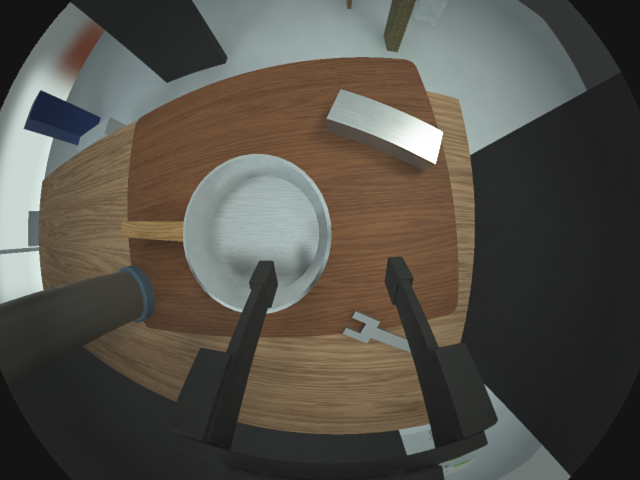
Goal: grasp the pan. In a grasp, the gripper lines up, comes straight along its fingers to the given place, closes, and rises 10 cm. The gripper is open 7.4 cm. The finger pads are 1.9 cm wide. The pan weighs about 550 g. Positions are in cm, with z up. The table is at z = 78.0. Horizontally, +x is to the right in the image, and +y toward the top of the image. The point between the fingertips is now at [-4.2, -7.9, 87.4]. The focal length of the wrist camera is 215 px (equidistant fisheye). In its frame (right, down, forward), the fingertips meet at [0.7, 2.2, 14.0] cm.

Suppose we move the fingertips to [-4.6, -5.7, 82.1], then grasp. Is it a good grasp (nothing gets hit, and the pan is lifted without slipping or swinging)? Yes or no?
No

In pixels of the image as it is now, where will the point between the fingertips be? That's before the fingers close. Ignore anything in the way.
[326, 237]

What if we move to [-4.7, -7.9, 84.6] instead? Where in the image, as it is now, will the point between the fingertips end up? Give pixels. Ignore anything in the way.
[324, 266]

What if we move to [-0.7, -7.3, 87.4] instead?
[383, 263]
